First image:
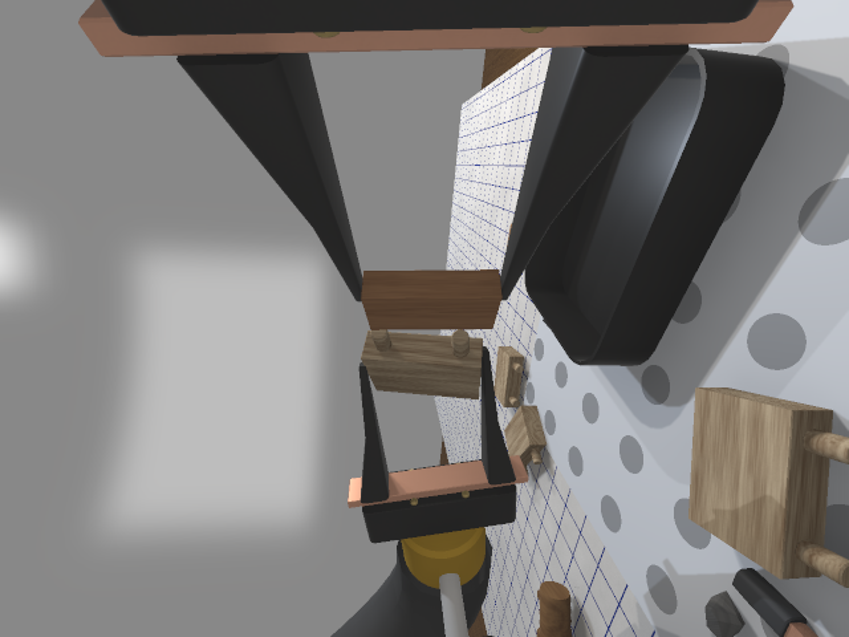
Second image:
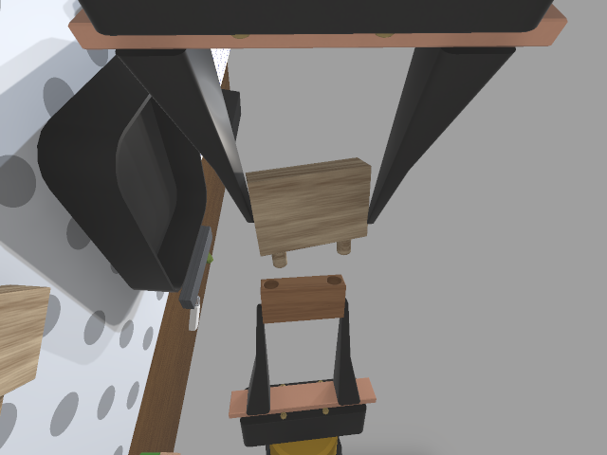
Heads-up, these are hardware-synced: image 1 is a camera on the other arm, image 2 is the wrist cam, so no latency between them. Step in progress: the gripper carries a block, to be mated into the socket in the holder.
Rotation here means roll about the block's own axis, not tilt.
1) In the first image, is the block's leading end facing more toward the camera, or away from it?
toward
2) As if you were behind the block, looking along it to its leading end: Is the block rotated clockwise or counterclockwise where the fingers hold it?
counterclockwise
